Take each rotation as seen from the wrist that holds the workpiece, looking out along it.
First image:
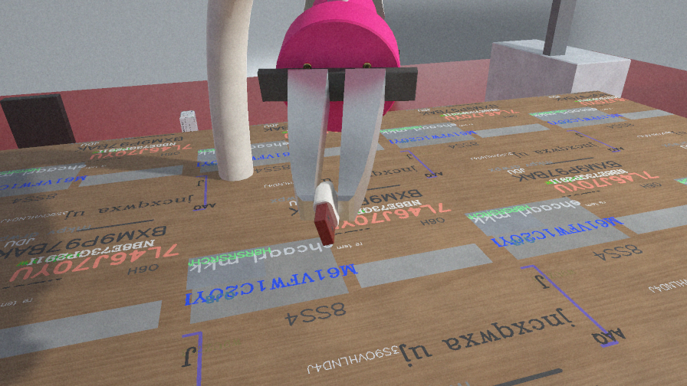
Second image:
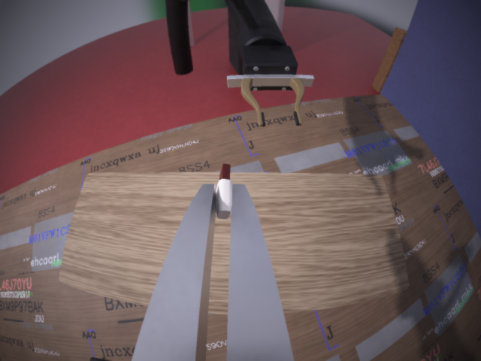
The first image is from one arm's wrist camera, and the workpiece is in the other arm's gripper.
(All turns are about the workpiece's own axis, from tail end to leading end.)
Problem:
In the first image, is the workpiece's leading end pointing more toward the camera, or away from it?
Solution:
toward
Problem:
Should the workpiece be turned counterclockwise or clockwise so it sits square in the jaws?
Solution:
counterclockwise
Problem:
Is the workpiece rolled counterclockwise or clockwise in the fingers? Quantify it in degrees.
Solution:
15° clockwise
